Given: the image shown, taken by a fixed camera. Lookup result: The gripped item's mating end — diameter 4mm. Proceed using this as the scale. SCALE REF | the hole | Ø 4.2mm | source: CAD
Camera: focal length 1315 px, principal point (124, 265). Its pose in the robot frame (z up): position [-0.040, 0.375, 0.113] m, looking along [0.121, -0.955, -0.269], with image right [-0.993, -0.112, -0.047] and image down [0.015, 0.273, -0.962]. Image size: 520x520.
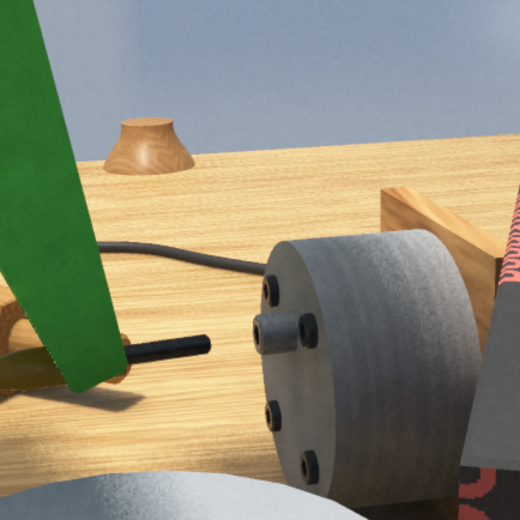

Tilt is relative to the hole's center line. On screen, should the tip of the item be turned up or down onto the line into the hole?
down

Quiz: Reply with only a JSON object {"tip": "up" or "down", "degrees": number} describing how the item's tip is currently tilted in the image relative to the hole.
{"tip": "up", "degrees": 2.5}

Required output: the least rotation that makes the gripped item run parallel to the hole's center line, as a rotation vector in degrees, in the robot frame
[0, -1, -6]

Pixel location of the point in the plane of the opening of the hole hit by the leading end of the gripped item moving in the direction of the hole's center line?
(258, 338)

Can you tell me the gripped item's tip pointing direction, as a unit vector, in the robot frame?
[-0.93, -0.36, 0.01]

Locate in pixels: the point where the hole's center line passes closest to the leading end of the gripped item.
(208, 339)

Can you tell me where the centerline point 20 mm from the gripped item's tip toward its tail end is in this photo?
(111, 357)

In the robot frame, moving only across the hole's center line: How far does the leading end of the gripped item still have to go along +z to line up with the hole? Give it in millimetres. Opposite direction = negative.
1

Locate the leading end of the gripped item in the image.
(209, 343)

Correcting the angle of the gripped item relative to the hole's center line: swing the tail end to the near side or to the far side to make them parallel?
far side

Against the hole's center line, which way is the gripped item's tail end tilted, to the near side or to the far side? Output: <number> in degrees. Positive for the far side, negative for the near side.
-5.4

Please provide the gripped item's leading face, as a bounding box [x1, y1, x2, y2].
[206, 336, 211, 350]

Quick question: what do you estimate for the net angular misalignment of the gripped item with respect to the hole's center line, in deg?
5.9°
